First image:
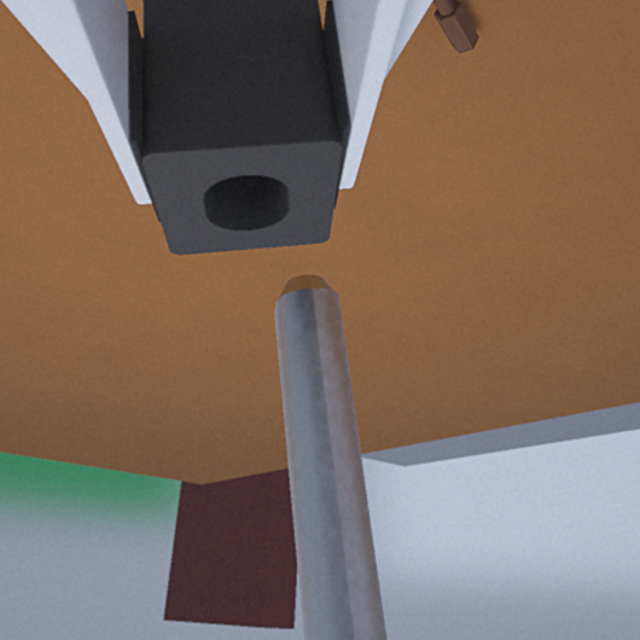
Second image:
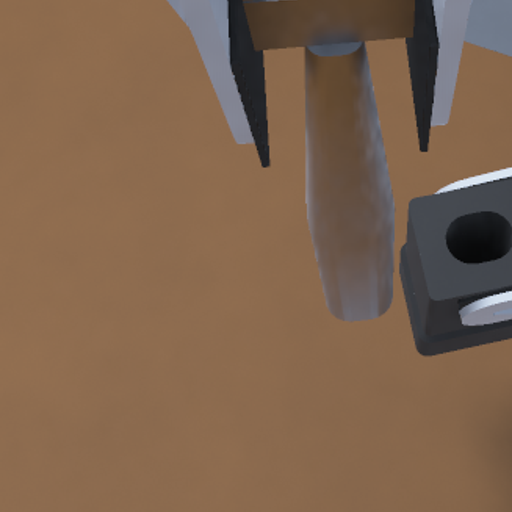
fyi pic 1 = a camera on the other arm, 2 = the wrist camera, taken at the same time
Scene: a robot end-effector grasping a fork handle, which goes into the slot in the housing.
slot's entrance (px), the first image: (247, 204)
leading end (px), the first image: (303, 284)
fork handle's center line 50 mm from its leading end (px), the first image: (338, 586)
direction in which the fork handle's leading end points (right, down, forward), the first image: [-0.11, -0.87, 0.48]
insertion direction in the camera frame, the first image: [-0.11, -0.87, 0.48]
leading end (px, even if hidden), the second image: (359, 300)
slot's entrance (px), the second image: (479, 237)
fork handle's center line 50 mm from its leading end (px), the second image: (352, 228)
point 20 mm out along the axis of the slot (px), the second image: (488, 208)
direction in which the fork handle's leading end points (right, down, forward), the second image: [-0.03, 0.42, 0.91]
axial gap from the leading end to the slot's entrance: 0.000 m
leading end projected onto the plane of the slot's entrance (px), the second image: (359, 300)
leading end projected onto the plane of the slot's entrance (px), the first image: (303, 282)
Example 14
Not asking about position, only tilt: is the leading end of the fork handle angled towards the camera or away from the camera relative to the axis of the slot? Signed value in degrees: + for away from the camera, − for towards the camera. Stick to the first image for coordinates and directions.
0.0
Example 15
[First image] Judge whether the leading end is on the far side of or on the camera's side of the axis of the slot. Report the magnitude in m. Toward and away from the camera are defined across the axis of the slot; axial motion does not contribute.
far side, 0.032 m
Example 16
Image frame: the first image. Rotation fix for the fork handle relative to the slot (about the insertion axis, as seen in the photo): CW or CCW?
CCW
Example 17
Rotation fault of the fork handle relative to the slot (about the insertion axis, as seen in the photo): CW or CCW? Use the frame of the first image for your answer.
CW
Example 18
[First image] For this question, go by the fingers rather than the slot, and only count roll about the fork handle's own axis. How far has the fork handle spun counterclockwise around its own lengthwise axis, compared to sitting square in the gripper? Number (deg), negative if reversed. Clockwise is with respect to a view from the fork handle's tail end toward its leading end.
0.0
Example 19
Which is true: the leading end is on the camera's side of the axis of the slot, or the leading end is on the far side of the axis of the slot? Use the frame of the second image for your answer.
camera's side
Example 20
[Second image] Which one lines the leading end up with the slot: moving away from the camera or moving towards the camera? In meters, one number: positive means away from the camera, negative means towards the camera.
0.019
